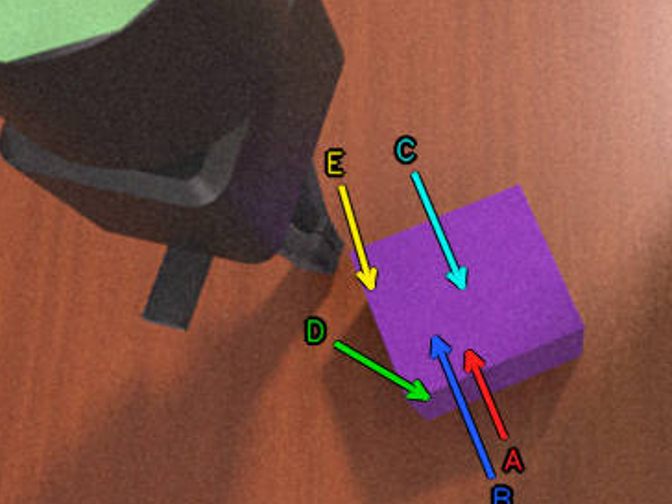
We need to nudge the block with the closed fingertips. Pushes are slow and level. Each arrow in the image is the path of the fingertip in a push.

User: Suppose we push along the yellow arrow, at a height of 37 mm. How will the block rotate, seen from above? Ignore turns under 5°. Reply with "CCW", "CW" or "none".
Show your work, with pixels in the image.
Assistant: The push goes from [341, 187] to [370, 286].
In the image, it goes mostly down.
The center of mass is at [471, 306]. Projected to the push's height, it's at [467, 293].
The push's line passes left of the center of mass.
Pushing down, left of the center of mass, turns it counterclockwise.
Answer: CCW
